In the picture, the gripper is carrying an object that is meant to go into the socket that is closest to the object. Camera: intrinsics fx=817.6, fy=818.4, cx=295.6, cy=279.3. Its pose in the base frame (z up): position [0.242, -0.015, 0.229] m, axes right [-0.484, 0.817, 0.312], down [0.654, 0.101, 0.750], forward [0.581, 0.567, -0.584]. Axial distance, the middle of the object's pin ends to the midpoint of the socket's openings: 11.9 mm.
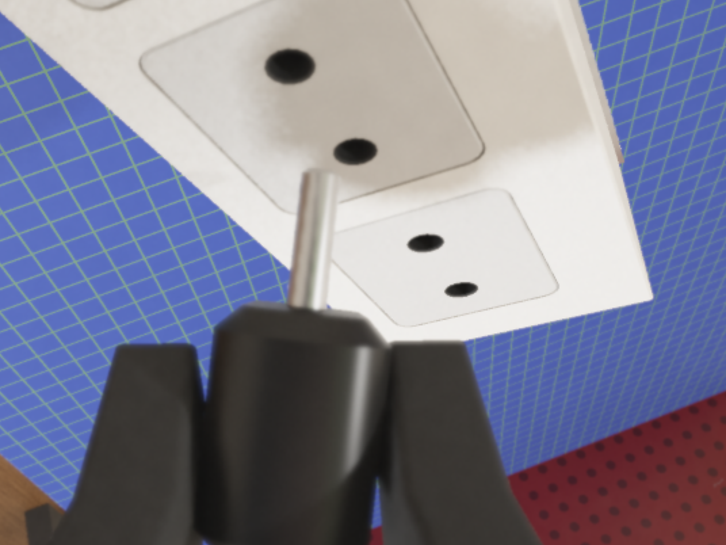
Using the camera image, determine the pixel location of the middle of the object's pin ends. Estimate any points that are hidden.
(320, 181)

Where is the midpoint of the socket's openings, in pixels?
(324, 112)

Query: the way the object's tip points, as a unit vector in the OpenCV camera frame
[0.11, -0.99, 0.00]

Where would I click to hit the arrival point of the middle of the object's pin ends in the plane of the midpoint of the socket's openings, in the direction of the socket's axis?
(317, 104)

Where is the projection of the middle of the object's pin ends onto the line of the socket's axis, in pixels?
(328, 189)

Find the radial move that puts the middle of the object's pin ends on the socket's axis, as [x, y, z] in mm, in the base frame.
[0.8, 1.7, 0.1]

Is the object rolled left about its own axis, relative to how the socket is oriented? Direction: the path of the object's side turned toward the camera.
No

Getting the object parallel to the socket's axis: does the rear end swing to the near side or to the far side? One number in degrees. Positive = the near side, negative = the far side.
+28

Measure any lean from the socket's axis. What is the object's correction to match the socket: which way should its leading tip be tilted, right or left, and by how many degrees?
Left, 9 degrees

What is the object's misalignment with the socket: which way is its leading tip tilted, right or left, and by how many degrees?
Right, 9 degrees

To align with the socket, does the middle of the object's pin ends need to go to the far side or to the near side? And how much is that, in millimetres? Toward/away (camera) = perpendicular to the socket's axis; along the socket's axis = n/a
Far side, 2 mm

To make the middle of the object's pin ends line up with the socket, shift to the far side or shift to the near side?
Far side

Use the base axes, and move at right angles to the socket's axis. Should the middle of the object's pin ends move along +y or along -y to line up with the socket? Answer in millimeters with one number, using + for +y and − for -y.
+2

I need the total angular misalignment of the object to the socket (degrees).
29 deg
